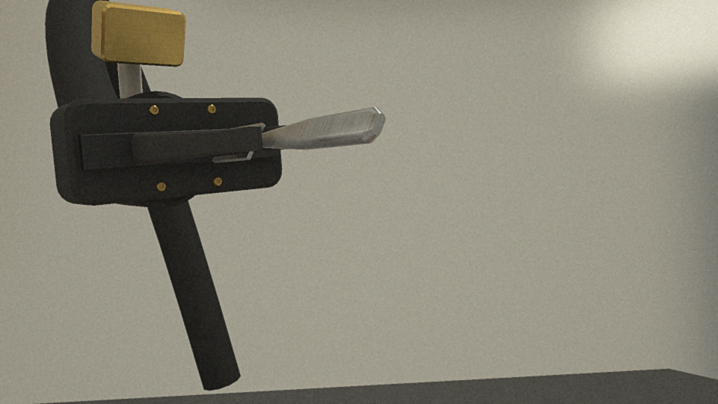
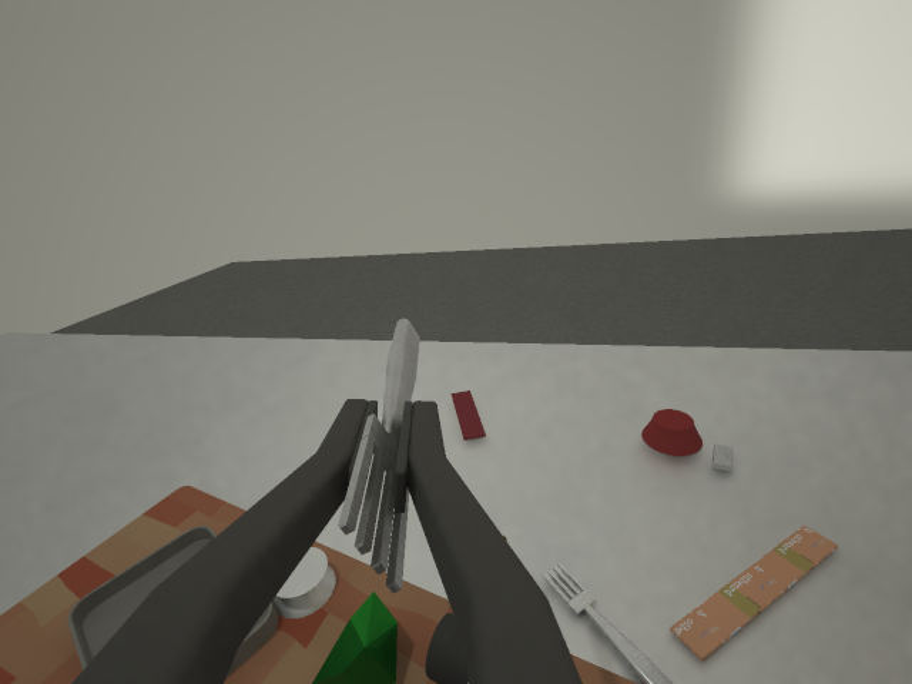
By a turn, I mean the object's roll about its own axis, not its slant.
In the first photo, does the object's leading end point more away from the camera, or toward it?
Toward
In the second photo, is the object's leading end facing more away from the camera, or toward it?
Away
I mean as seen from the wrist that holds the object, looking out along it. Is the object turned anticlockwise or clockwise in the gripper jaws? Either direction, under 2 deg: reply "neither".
Anticlockwise
